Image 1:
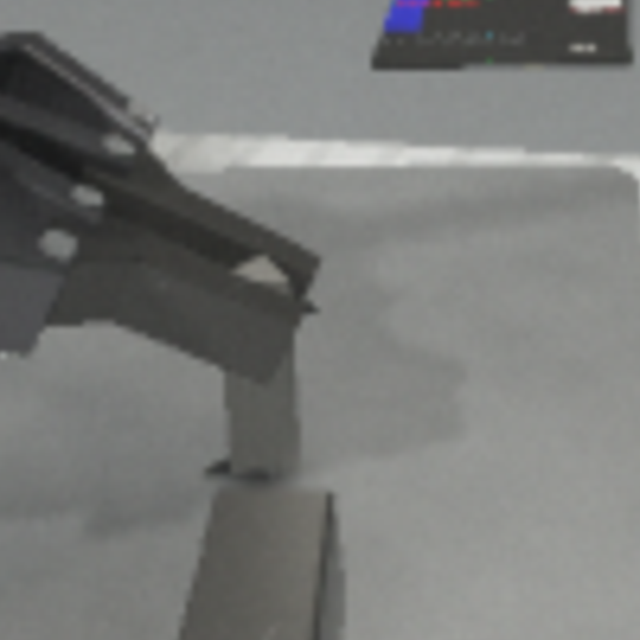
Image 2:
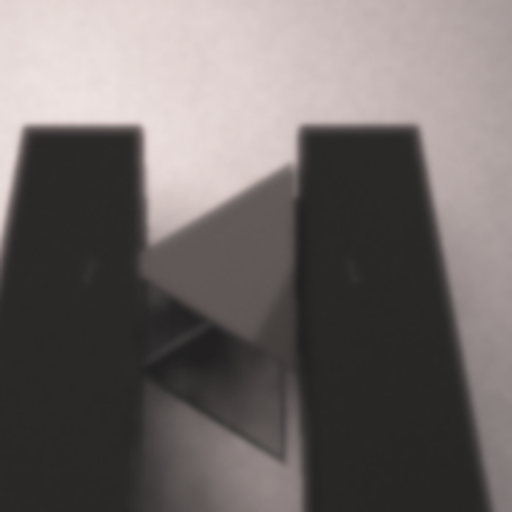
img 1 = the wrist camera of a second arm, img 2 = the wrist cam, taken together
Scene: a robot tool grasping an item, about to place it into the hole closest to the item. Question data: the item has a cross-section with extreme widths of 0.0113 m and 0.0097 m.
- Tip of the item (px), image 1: x=270, y=461
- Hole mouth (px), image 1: x=239, y=464
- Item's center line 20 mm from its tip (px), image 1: x=261, y=345
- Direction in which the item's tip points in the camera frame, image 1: [0.03, 0.96, 0.29]
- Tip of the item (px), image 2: x=250, y=291
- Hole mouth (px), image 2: x=233, y=368
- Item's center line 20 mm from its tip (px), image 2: x=242, y=275
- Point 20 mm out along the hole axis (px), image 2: x=235, y=364
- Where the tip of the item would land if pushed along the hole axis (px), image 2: x=250, y=292
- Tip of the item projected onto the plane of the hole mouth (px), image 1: x=271, y=468
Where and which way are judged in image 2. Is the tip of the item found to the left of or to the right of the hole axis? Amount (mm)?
1.3 mm right
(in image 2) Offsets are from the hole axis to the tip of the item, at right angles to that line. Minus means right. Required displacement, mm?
1.3 mm
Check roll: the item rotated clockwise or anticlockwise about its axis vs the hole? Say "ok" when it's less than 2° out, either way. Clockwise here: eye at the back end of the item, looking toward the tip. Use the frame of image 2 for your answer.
ok
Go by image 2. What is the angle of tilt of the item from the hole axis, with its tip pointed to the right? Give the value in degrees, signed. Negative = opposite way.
2
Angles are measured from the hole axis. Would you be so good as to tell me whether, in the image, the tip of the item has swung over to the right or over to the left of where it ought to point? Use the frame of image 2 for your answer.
It has swung 2° over to the right.
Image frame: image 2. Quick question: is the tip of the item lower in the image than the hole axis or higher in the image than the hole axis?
Higher
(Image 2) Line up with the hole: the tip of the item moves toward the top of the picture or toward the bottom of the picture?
Down
